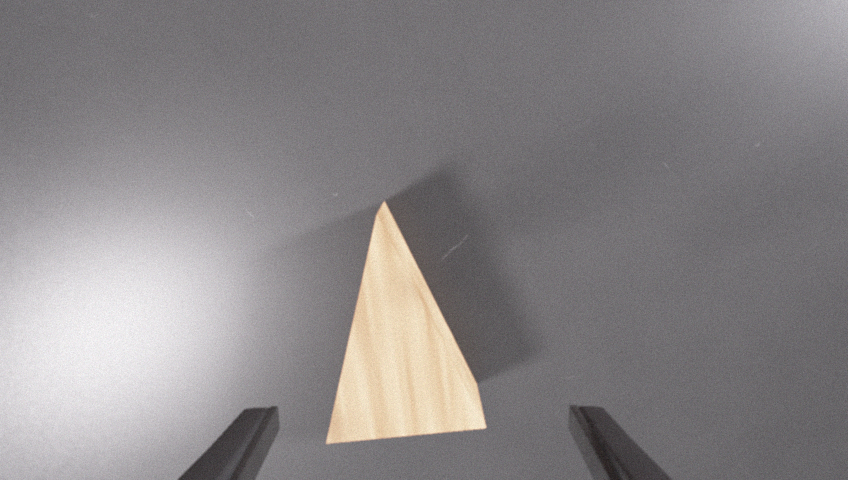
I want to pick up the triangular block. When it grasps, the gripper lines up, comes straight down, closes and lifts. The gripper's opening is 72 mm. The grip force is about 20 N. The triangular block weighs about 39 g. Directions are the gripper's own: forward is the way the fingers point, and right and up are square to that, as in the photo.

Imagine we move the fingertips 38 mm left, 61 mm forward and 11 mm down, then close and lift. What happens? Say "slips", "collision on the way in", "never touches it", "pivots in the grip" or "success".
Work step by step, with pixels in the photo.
Open fingertips: (227, 349) and (417, 349)
Their height above the table: 9 mm
Way in: a finger hits the triangular block at (421, 367).
Answer: collision on the way in
